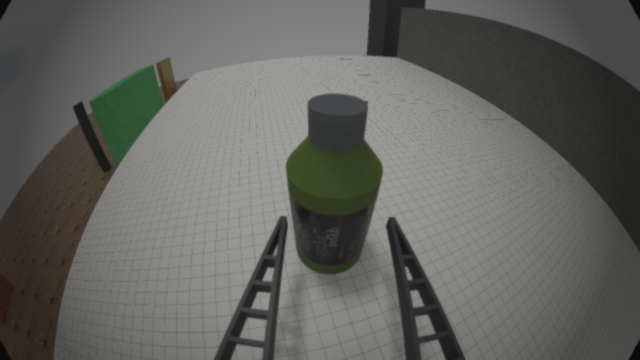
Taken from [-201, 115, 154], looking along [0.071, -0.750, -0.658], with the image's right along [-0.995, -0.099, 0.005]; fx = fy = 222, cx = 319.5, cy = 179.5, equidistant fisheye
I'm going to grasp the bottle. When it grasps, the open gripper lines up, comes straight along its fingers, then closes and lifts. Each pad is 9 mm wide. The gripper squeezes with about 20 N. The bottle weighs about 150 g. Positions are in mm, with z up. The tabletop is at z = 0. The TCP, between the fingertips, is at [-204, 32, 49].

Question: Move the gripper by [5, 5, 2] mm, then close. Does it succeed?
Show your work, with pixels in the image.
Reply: Open fingertips: [276, 224] and [380, 225]
Their height above the table: 51 mm
Way in: clear.
The fingers overlap it by 8 mm from their tips.
They meet a corner or a slope.
That's too steep for friction to hold.
Answer: No.

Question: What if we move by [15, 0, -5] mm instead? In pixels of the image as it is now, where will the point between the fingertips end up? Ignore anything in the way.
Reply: [312, 224]

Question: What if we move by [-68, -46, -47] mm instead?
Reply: [409, 217]

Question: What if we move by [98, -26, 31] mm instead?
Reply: [199, 147]

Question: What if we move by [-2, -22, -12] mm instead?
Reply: [341, 207]

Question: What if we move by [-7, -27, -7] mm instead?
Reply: [348, 198]

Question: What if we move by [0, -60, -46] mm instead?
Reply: [337, 201]

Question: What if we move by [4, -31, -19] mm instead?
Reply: [332, 205]

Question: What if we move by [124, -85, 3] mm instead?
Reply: [215, 138]
